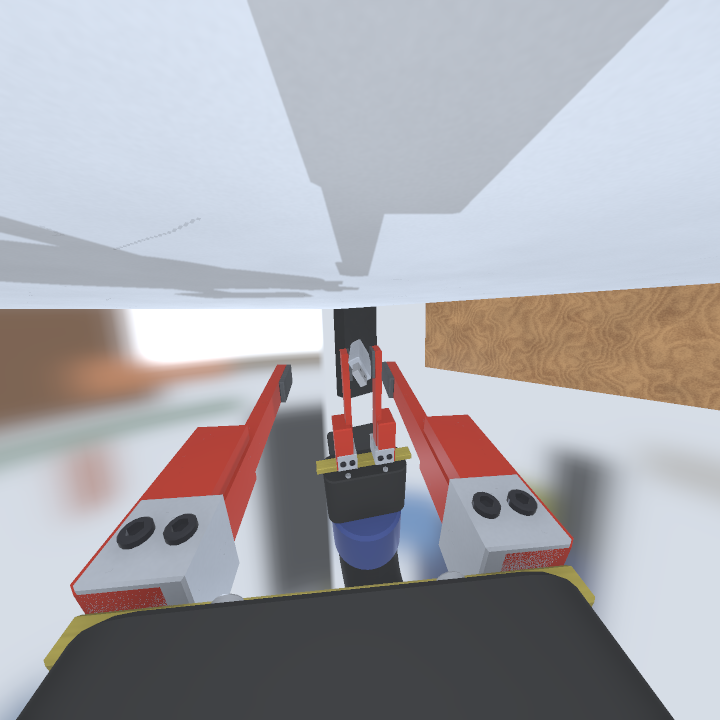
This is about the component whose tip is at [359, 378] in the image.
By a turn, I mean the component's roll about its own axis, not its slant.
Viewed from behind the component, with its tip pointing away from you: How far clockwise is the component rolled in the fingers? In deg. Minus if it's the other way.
+27
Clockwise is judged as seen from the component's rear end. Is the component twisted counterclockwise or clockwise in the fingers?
Clockwise
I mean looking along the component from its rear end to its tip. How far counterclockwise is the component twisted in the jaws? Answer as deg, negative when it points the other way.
-27
